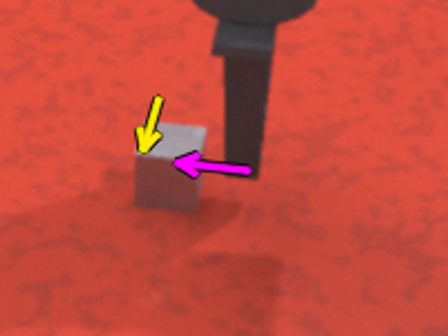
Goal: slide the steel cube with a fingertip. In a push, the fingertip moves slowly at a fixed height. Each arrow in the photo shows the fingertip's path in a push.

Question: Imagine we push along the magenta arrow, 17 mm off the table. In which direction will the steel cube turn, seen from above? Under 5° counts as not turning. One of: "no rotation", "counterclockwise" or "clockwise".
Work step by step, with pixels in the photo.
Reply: The push goes from (247, 170) to (178, 162).
In the photo, it goes mostly left.
The center of mass is at (170, 166).
The push's line passes through the center of mass.
Pushing left, through the center of mass, slides it with almost no turn.
Answer: no rotation
